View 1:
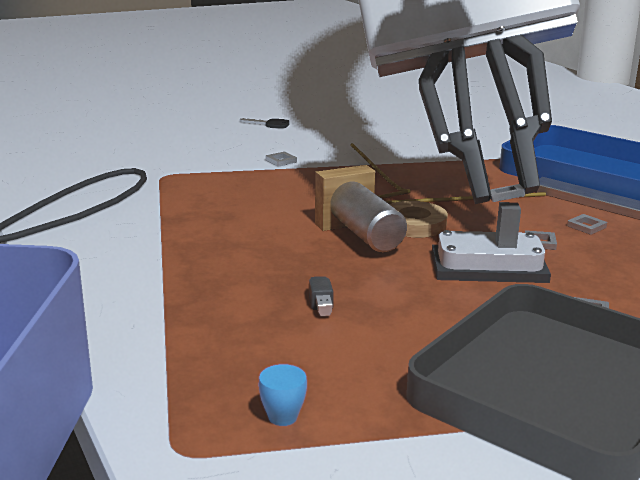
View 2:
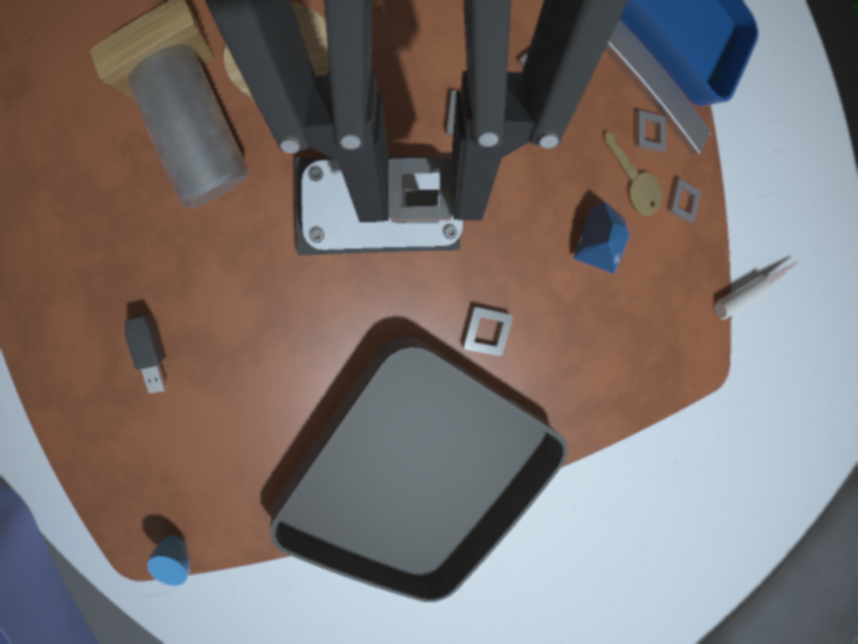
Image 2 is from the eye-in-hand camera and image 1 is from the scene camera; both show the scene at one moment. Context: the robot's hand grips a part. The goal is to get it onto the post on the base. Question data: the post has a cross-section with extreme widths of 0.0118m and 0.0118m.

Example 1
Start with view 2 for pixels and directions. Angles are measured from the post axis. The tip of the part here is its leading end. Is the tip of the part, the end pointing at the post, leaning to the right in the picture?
Yes
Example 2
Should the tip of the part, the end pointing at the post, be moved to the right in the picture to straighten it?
No
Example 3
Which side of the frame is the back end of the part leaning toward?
Left
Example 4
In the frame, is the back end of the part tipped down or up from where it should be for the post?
up
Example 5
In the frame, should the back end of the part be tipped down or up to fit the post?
down
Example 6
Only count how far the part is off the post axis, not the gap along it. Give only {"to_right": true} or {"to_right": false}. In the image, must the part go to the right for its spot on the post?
{"to_right": true}
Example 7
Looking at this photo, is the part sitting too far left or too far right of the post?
It's sitting too far left.
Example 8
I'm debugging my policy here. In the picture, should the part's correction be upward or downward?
Downward
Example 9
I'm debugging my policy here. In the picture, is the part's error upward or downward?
Upward
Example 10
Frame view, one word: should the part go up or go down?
down
